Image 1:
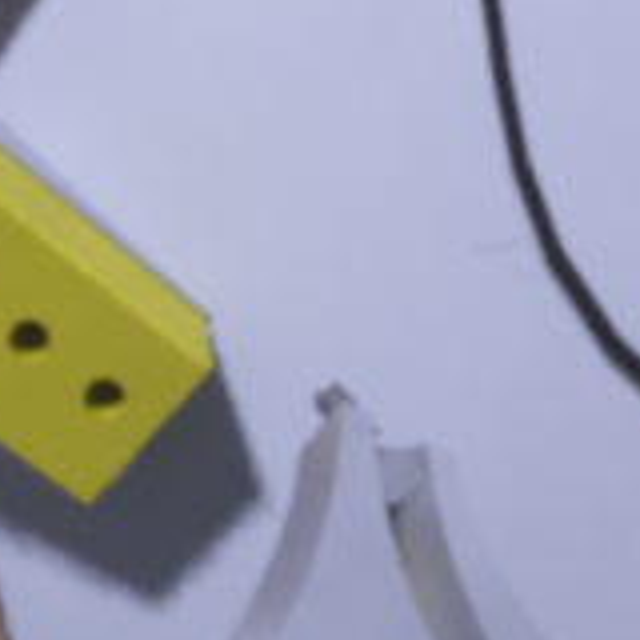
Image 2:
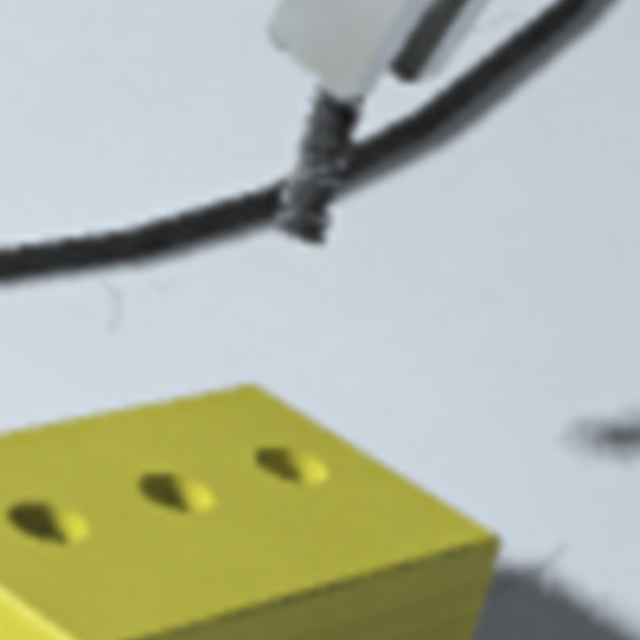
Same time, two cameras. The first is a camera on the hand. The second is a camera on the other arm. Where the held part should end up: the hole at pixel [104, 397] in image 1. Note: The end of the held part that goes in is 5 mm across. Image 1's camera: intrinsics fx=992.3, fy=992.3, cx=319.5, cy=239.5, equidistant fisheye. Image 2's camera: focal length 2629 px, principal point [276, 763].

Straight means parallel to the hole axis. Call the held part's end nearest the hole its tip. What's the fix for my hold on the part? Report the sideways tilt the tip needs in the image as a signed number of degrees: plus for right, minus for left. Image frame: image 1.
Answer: 8°
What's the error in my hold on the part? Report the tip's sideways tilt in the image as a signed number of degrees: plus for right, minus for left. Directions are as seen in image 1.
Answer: -8°
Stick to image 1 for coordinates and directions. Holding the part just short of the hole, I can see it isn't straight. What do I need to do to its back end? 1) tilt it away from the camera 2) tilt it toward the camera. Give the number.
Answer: 2
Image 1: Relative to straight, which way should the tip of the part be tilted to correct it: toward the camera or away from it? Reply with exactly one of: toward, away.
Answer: away
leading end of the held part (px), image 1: [330, 398]
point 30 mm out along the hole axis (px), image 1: [92, 499]
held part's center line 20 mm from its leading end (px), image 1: [380, 465]
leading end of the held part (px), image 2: [299, 237]
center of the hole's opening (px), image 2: [290, 465]
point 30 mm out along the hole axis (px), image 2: [388, 114]
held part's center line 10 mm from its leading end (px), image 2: [330, 129]
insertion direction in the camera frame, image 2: [-0.24, 0.83, 0.51]
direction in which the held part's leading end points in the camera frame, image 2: [-0.27, 0.89, 0.37]
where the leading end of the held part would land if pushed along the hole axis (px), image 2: [278, 317]
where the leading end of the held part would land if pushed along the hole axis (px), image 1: [321, 376]
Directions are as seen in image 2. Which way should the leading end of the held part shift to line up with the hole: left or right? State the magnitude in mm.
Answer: right, 4 mm
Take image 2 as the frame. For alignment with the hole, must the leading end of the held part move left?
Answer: no
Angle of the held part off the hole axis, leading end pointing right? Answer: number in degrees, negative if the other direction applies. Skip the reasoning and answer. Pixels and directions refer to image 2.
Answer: -1
